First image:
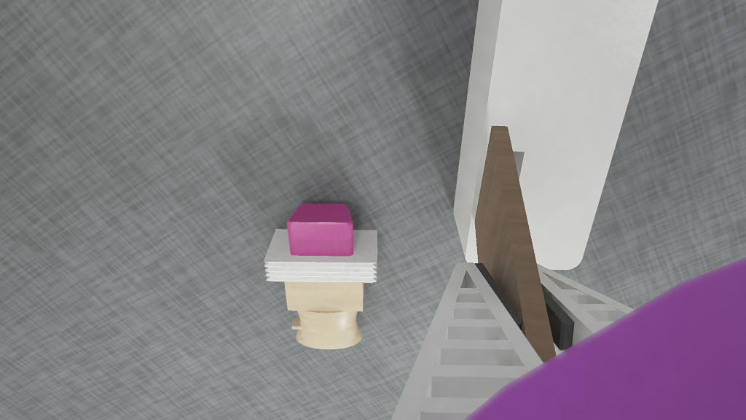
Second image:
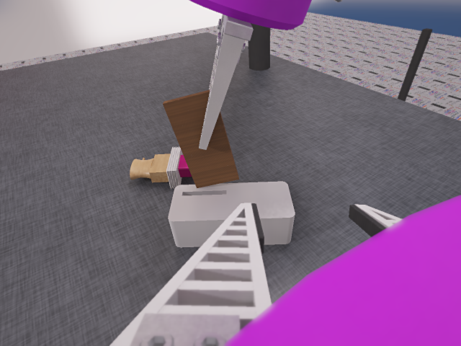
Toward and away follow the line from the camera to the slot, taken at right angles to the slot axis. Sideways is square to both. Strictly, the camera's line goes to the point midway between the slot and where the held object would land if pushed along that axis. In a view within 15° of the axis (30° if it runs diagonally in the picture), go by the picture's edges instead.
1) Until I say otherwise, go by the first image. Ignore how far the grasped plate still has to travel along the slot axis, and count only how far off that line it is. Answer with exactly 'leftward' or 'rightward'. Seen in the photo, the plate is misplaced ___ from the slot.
leftward
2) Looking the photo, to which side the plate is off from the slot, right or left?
Left
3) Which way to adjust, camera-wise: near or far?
Far.
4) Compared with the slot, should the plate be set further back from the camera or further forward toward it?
Further back
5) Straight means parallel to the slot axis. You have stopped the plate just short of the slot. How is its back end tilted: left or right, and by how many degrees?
Left, 10°
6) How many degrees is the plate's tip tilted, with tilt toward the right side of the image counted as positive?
10°
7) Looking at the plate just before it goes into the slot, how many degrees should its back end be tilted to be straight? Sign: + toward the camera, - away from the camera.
+8°
